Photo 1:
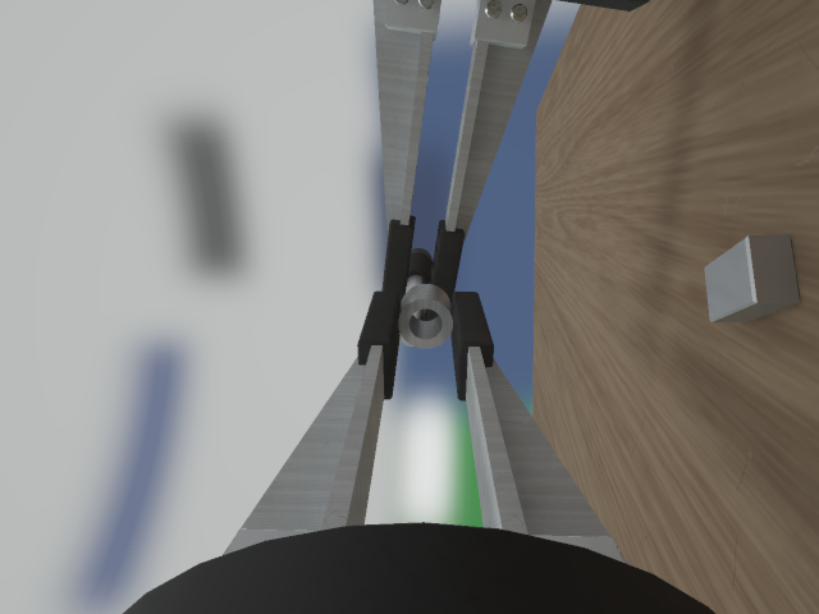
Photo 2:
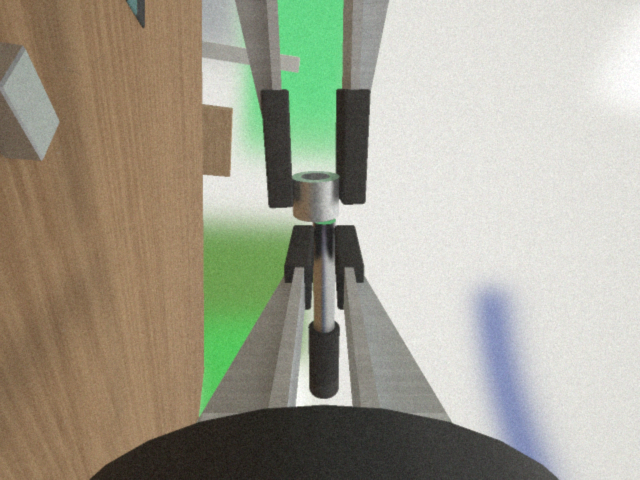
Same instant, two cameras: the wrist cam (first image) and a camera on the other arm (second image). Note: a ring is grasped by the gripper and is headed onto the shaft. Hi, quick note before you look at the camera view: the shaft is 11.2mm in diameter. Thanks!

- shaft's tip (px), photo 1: [411, 334]
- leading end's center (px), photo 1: [425, 307]
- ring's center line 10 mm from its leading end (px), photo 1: [425, 317]
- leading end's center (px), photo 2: [315, 214]
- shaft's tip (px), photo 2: [324, 220]
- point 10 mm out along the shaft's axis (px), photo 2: [324, 199]
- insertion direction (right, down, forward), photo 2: [0.00, 0.92, 0.39]
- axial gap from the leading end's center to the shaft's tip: 8.5 mm
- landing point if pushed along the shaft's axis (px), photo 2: [316, 233]
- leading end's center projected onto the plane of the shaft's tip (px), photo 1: [426, 299]
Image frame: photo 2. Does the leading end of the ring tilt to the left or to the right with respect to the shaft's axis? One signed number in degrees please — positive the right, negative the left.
0
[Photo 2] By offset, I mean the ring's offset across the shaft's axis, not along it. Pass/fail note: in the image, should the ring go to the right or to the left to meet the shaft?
To the right
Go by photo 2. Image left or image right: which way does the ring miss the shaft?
Image left
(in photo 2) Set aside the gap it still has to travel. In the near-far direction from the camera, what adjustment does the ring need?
Move it farther from the camera.
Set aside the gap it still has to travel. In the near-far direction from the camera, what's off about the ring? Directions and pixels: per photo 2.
It's too near the camera.
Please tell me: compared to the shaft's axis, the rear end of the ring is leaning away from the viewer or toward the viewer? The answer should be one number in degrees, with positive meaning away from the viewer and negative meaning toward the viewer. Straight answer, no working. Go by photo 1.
-1
